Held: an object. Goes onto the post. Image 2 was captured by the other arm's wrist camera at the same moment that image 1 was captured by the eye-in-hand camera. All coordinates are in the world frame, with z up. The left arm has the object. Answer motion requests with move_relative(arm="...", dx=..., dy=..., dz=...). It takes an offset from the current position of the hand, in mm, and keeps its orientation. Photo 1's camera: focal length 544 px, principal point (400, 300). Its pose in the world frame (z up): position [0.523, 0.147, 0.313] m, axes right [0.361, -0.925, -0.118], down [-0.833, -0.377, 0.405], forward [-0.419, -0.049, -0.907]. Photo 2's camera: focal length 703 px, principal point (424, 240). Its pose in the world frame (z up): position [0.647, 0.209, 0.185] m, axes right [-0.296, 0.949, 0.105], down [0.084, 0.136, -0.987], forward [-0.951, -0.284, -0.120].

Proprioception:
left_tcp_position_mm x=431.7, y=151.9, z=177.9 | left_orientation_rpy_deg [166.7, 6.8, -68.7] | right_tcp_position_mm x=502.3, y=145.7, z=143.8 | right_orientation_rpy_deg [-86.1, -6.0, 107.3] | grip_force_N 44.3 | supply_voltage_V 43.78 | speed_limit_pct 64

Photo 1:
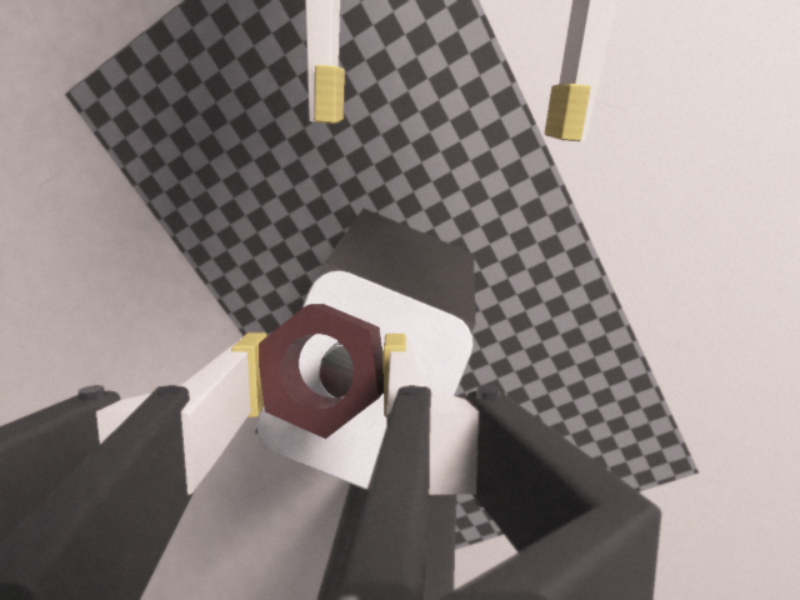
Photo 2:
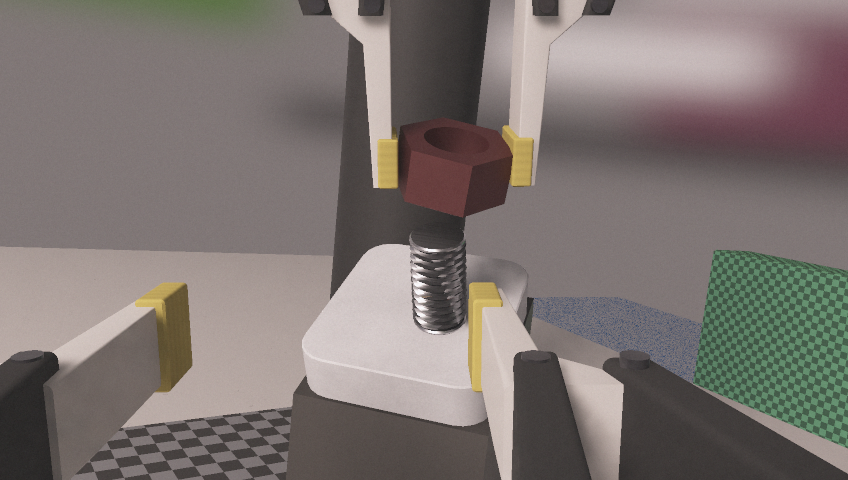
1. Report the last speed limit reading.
64%
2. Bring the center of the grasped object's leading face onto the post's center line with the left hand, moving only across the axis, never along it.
move_relative(arm="left", dx=-3.6, dy=-5.3, dz=1.7)
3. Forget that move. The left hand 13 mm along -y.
move_relative(arm="left", dx=0.0, dy=-13.0, dz=0.0)
